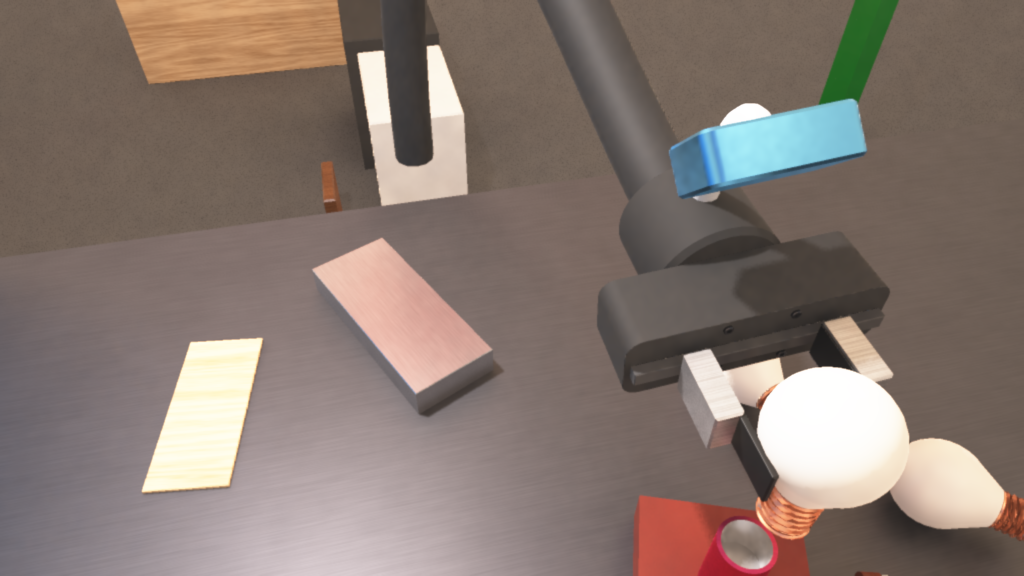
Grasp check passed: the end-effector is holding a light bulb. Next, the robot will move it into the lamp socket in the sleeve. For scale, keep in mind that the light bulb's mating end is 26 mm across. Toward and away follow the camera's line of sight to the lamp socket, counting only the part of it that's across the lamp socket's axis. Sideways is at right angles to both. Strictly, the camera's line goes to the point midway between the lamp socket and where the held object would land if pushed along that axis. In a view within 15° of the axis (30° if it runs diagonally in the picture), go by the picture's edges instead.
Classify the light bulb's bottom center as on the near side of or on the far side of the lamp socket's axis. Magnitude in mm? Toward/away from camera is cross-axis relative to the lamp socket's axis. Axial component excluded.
6.3 mm to the near side

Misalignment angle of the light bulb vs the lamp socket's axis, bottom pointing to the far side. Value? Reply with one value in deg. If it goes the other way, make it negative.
-6.3

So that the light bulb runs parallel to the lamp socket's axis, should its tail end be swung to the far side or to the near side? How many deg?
6.3° to the near side

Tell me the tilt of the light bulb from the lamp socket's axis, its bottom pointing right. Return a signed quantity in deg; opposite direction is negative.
-0.8

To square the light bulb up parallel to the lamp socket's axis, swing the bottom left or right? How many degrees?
0.8° right

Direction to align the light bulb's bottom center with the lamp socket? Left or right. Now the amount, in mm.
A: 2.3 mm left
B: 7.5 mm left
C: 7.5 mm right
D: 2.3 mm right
B

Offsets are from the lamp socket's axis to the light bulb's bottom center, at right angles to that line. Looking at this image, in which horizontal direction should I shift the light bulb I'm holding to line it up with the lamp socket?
To the left.

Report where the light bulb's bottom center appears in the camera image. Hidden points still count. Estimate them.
[782, 515]

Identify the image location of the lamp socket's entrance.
[746, 543]

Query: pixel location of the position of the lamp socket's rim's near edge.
[735, 563]

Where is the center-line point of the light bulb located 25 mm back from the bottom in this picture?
[801, 484]

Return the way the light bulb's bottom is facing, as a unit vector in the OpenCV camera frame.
[-0.09, 0.76, 0.64]

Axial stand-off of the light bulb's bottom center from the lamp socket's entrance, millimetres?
49.8 mm

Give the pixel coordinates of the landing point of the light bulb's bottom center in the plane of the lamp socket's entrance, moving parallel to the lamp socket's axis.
[755, 561]

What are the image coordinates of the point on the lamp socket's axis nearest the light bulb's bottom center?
[772, 496]

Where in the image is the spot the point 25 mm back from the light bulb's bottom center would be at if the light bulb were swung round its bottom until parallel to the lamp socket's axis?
[797, 488]
